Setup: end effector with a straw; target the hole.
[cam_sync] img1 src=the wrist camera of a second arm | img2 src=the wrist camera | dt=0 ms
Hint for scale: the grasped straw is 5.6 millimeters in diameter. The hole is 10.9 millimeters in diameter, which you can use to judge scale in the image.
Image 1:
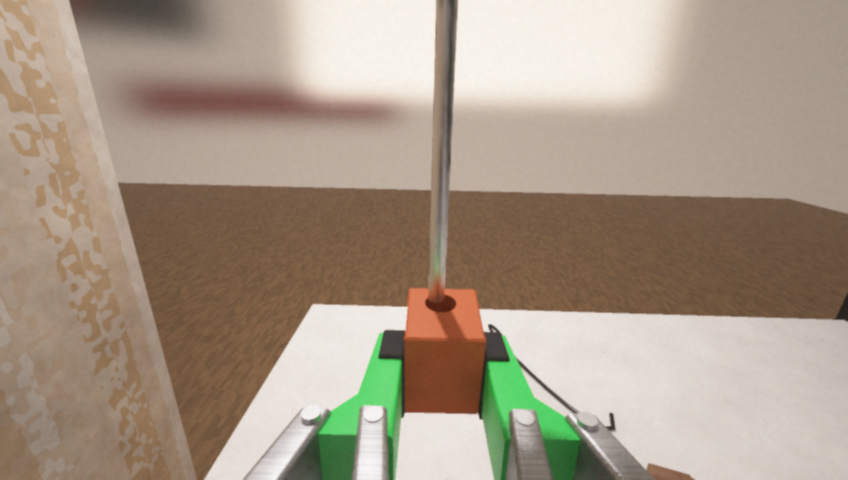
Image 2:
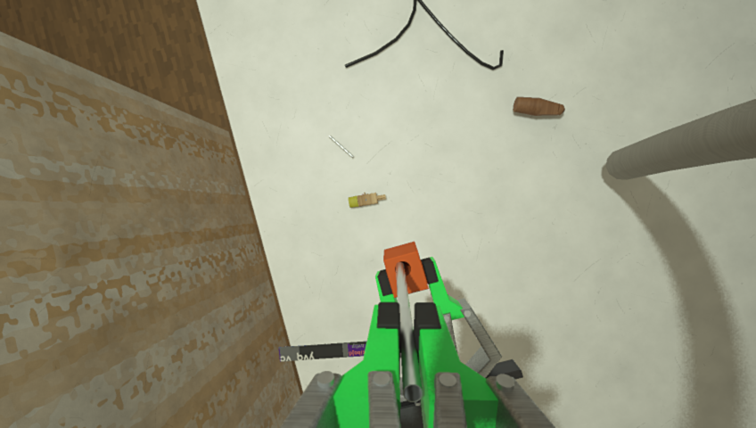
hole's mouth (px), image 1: (440, 302)
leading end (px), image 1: (436, 298)
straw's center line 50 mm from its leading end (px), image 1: (441, 155)
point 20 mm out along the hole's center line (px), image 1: (442, 251)
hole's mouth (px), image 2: (403, 269)
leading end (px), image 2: (399, 266)
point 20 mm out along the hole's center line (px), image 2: (404, 278)
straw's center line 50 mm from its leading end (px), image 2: (402, 293)
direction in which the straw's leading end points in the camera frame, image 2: [0.04, -0.13, 0.99]
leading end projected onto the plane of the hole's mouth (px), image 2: (399, 266)
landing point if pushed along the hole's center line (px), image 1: (436, 298)
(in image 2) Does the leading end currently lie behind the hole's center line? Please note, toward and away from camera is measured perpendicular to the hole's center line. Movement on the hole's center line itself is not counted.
no
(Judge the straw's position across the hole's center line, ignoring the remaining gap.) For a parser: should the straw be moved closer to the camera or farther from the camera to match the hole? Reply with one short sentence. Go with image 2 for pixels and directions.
It should be moved farther from the camera.
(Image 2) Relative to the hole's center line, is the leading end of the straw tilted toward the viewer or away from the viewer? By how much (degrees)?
0.0°
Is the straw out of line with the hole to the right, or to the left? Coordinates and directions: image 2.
left
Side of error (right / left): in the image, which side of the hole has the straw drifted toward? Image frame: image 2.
Left
